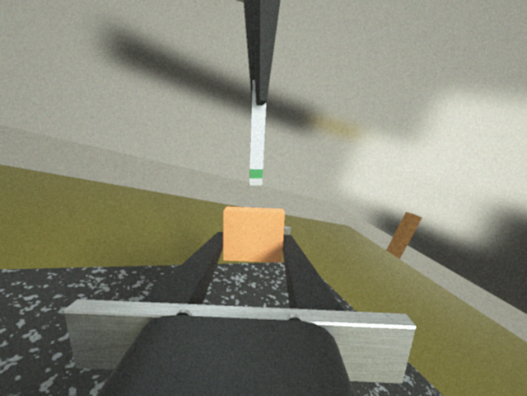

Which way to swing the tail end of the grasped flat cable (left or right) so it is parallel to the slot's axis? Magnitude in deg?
1° left

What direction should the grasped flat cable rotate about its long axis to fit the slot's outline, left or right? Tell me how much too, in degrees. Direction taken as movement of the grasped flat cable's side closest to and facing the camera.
Unclear from this view: somewhere between 37° left and 2° left. A closer look or another angle would help.

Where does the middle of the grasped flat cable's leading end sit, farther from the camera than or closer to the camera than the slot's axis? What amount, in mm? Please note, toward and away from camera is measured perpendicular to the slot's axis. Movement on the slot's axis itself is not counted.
Hard to tell from this view: probably between 6.0 mm closer and 6.0 mm farther. A closer look or another angle would help.

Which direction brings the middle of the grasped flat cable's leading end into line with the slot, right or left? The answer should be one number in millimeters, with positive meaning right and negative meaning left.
-1.9

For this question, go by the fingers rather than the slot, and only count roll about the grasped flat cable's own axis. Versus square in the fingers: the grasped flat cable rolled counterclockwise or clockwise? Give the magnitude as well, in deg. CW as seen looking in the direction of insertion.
Can't tell exactly from this view: somewhere between 8° clockwise and 27° counterclockwise. I'd look again from closer, or from another side.
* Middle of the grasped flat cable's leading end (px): (255,184)
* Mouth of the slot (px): (251,209)
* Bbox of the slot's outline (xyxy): [244, 209, 259, 210]
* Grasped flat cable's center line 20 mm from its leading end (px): (257,152)
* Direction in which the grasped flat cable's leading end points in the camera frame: [-0.05, 0.97, 0.22]
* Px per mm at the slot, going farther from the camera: 0.4
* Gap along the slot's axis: 16.6 mm
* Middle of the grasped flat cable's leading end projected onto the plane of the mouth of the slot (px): (254,210)
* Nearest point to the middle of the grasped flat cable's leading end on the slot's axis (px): (252,184)
